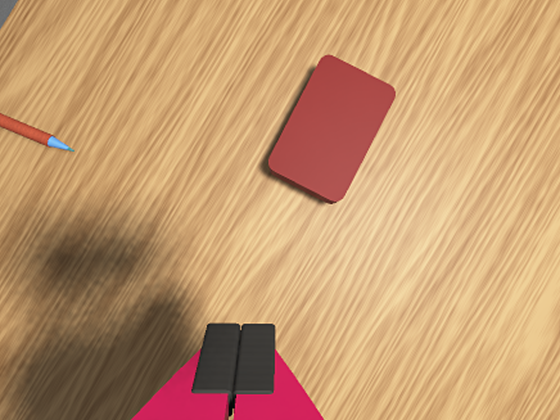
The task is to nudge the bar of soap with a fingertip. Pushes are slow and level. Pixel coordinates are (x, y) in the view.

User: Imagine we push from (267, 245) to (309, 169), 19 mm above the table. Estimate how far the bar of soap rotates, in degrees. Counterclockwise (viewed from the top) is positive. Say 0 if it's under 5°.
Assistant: 0
